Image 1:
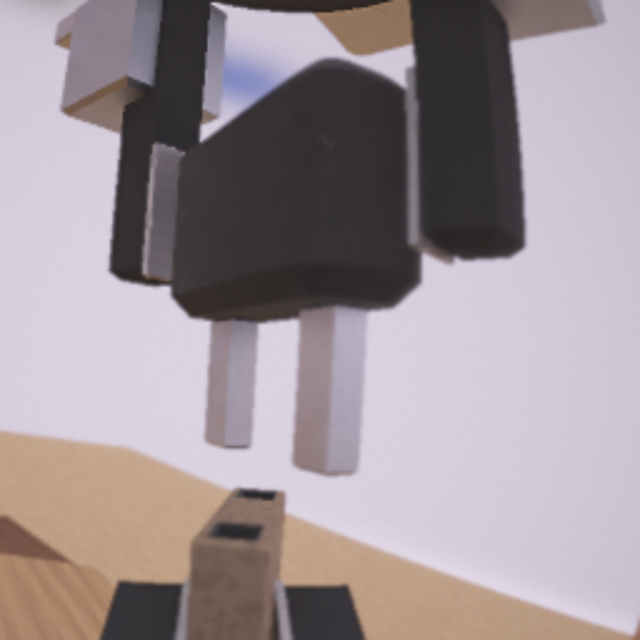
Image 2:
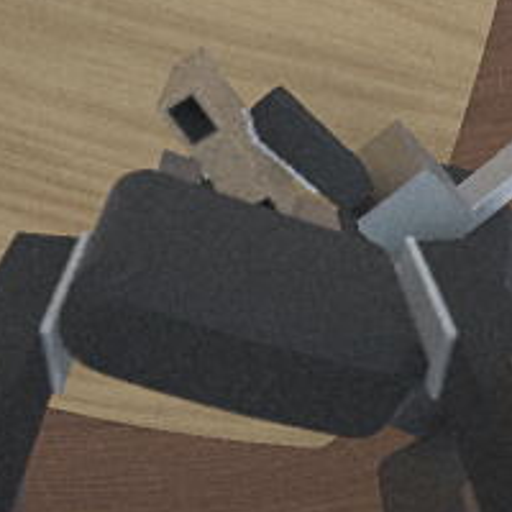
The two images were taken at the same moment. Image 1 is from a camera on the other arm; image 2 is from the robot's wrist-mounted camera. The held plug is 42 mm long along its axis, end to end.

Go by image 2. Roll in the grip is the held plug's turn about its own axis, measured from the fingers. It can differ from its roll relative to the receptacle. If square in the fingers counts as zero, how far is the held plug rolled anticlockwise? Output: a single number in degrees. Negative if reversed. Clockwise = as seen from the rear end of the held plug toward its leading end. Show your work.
Across its leading end, its midline runs from [159, 158] to [329, 216]
Square in the fingers, that would run from [155, 186] to [337, 189]
So it's rolled about 20° clockwise
So: -20
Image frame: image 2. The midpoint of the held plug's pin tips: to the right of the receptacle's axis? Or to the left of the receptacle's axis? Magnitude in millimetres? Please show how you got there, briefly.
Leading end at [246, 188], receptacle at [231, 171]
Gap along the axis ≈ 6.7 mm
Pushed straight in, it lands at [246, 170]
Its miss has a component of 14.9 px to the right
Scale that way ≈ 6.08 px/mm
Offset = 14.9 / 6.08 = 2.5 mm
So: 2.5 mm right
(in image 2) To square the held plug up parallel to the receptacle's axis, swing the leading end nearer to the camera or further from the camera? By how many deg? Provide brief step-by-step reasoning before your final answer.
Leading end at [246, 188]
30 mm back along its center line: [247, 307]
If it were straight, that would be at [247, 307]
The difference has a component of 0.0 px further from the camera
At about 6.77 px/mm, that's 0.0 / 6.77 = 0.0 mm
Its rear end leans asin(0.0 / 30) = 0° that way
So: 0°
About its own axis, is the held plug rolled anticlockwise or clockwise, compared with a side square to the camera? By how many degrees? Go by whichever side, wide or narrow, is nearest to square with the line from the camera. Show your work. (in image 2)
Across its leading end, its midline runs from [159, 158] to [329, 216]
Square to the camera, that would run from [155, 189] to [337, 186]
So it's rolled about 22° clockwise
So: 22° clockwise
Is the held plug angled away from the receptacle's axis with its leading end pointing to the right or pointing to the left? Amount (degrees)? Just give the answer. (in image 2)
0°
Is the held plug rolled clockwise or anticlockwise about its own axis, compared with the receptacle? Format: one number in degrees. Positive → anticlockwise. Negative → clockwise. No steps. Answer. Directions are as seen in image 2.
35
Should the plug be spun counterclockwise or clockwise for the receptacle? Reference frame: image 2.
Clockwise
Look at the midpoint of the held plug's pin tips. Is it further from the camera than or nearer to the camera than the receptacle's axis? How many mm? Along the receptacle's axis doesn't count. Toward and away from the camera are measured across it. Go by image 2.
0.3 mm nearer
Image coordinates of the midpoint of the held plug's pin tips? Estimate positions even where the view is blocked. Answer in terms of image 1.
[269, 458]
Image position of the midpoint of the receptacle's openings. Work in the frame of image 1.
[248, 510]
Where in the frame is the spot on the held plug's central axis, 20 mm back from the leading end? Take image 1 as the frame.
[278, 288]
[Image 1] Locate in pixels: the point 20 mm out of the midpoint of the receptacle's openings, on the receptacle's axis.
[258, 344]
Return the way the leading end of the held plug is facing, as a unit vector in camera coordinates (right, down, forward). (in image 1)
[-0.06, 1.00, -0.02]
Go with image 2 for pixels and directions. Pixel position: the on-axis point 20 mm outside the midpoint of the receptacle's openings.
[228, 234]
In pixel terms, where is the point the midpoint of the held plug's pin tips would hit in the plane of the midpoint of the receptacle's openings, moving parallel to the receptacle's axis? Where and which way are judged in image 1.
[265, 513]
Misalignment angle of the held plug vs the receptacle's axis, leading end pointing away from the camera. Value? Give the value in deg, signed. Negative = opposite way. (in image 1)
0
